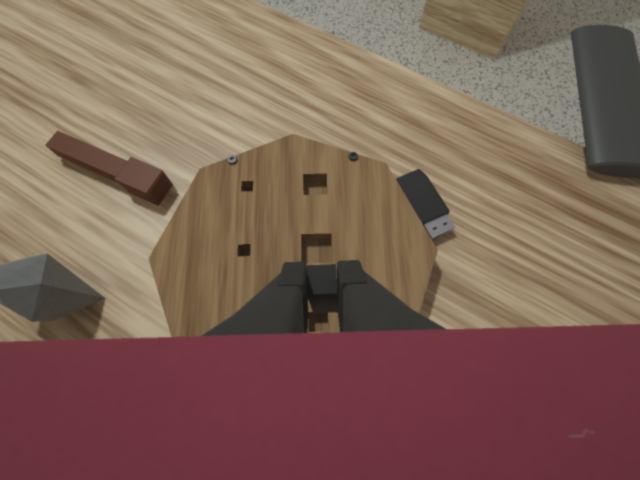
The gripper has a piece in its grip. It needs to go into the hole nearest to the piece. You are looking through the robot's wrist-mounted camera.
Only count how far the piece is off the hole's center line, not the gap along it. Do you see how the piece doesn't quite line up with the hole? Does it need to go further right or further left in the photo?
It needs to go further left.
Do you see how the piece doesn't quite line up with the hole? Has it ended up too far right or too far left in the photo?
It's ended up too far right.
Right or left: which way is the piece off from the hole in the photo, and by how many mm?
Right, 3.1 mm
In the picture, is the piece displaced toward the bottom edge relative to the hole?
No
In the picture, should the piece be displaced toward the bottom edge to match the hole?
Yes
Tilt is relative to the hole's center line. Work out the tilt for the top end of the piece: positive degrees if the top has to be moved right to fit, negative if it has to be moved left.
+2°
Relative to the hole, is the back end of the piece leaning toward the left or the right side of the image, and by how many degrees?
Toward the left side, 2 degrees
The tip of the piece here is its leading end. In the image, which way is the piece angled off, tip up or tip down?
Tip down
